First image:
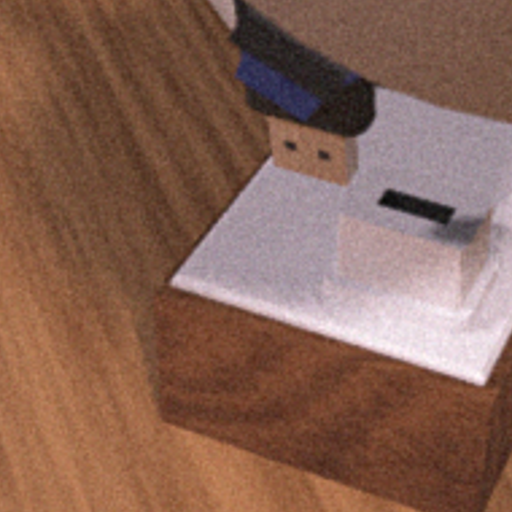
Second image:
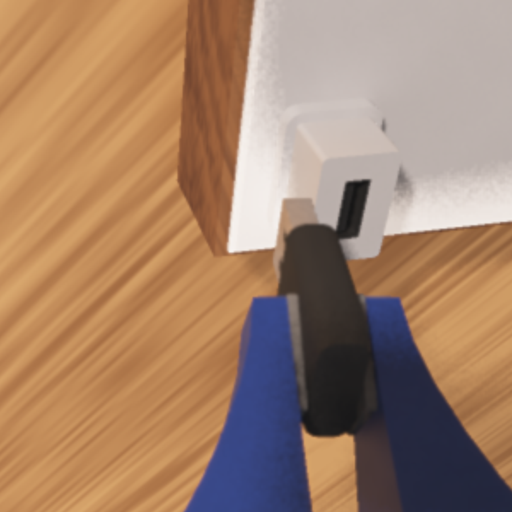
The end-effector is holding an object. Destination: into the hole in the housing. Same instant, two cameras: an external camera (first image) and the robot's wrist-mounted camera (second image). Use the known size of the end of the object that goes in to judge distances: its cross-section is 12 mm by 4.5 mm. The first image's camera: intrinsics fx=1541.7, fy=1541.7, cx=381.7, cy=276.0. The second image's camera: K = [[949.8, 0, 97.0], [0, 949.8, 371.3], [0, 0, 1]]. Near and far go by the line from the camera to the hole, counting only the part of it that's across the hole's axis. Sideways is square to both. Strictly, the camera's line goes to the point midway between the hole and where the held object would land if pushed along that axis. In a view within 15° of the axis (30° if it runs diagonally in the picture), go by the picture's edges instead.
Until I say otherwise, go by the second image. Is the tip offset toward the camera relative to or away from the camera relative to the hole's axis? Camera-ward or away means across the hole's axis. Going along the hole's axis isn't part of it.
Toward
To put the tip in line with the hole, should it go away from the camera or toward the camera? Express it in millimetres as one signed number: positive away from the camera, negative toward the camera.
18.9
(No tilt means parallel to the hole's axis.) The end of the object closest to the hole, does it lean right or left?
It leans right.
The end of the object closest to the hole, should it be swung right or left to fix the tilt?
It should be swung left.
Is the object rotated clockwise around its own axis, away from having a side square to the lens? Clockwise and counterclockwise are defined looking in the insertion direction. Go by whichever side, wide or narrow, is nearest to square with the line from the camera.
Yes
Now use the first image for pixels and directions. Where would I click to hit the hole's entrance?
(416, 206)
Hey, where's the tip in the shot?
(316, 167)
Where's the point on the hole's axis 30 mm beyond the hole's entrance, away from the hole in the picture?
(429, 49)
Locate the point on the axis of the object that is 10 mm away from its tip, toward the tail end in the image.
(312, 119)
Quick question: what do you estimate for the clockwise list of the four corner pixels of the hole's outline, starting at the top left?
(387, 187), (457, 208), (446, 225), (375, 204)
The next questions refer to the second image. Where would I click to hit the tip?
(291, 230)
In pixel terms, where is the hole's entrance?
(352, 210)
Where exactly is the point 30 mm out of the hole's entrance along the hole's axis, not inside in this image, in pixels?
(425, 312)
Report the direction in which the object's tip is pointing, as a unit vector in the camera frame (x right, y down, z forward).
[0.00, -0.67, 0.74]
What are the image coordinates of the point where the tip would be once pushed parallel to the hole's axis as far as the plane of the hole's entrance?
(256, 173)
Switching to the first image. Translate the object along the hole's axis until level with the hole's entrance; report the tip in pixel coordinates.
(313, 258)
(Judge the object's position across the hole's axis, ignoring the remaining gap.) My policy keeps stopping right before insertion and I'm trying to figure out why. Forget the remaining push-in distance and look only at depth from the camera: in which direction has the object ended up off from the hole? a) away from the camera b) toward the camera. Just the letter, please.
b
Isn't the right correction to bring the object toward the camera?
No
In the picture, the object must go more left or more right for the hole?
More right
